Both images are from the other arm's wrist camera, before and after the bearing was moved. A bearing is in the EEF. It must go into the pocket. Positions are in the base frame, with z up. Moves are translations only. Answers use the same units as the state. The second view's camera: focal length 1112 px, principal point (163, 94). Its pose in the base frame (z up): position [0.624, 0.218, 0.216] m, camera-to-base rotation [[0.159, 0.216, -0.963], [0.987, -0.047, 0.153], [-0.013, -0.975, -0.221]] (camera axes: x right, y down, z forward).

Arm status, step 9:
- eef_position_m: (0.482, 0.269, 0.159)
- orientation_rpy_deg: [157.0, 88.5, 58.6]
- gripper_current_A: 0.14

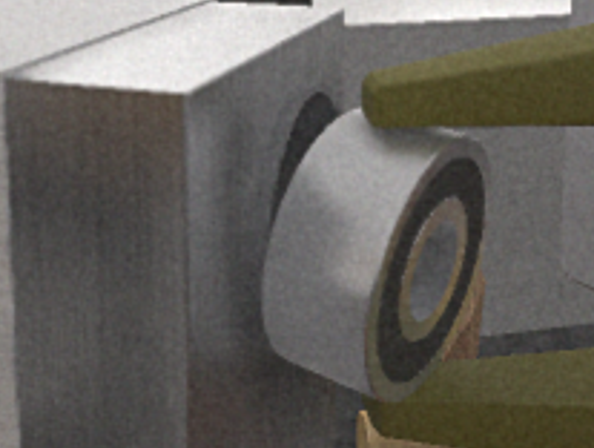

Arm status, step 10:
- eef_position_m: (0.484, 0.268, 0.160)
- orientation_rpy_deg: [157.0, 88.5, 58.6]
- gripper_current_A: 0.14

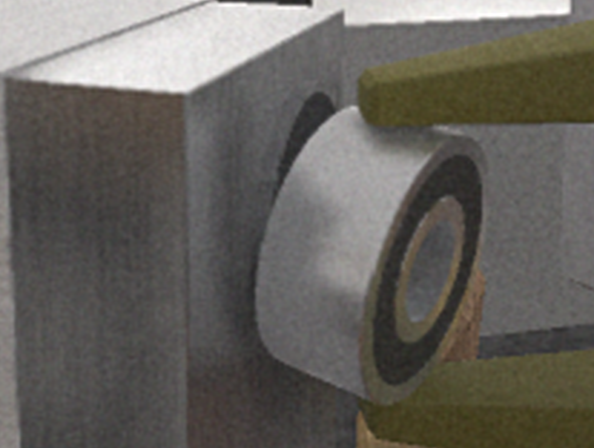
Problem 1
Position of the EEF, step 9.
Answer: (0.482, 0.269, 0.159)
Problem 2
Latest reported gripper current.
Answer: 0.14 A
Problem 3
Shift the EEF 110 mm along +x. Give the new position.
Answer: (0.594, 0.268, 0.160)
